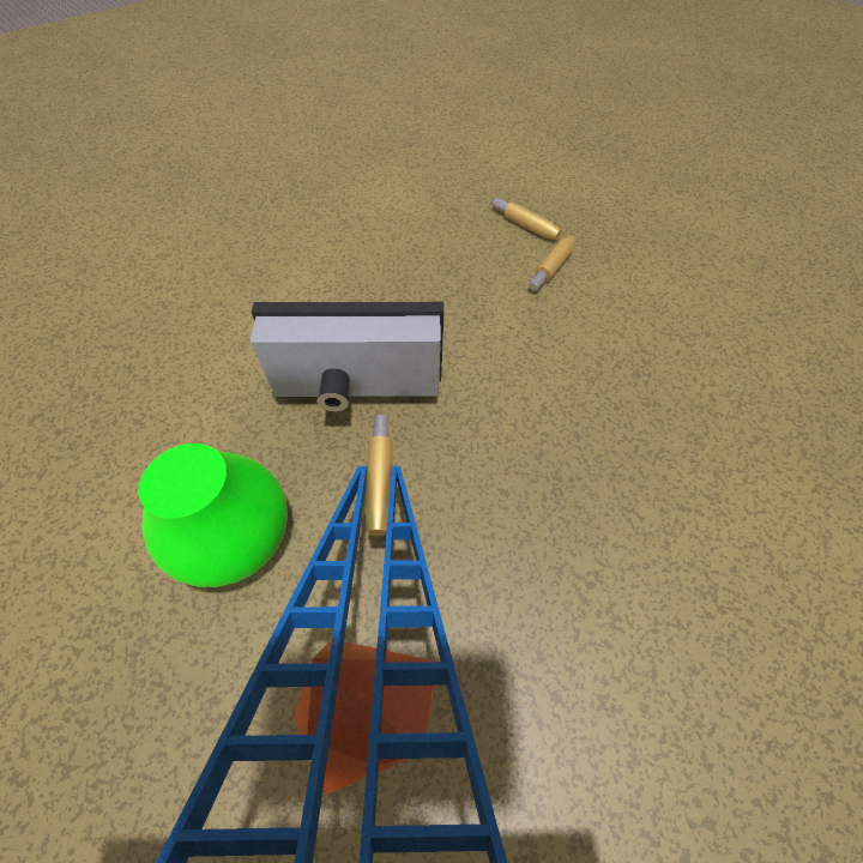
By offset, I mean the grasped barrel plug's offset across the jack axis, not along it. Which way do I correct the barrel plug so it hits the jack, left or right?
left
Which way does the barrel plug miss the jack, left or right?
right
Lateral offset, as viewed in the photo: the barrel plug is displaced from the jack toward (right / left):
Right
